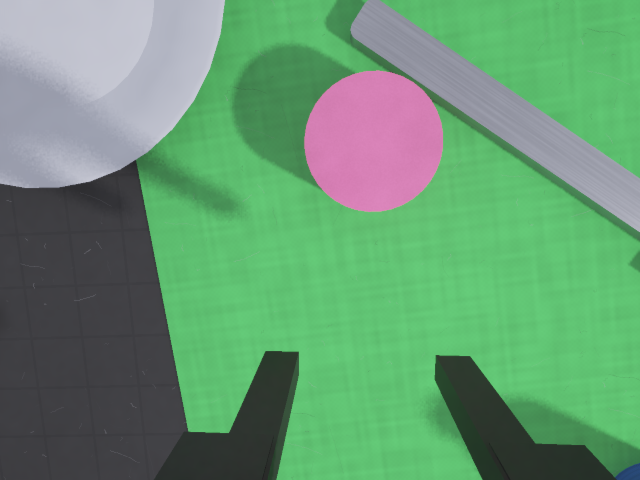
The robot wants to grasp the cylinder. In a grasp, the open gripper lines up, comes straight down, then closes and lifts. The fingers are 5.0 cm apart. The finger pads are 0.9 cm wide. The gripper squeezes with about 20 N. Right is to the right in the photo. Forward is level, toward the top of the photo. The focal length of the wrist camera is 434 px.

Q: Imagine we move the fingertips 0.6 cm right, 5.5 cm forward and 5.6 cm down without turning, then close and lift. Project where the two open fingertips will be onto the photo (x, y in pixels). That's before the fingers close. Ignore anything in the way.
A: [320, 207] and [424, 208]

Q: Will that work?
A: No
